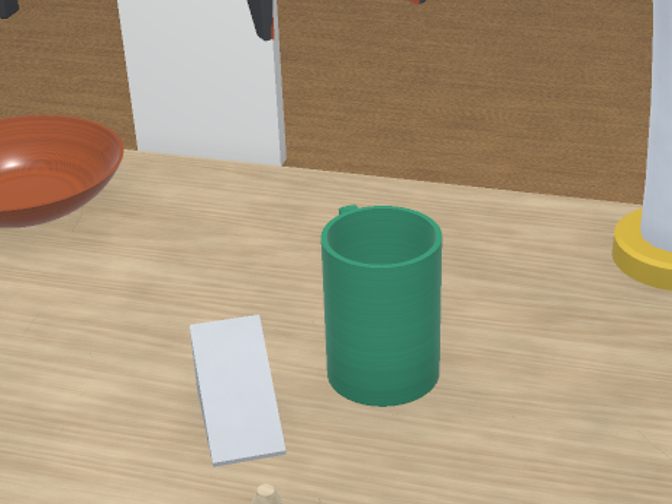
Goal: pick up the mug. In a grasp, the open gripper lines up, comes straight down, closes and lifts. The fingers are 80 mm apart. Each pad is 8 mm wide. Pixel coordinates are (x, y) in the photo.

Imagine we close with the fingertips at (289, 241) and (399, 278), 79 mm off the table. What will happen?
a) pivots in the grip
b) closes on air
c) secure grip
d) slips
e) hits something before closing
c
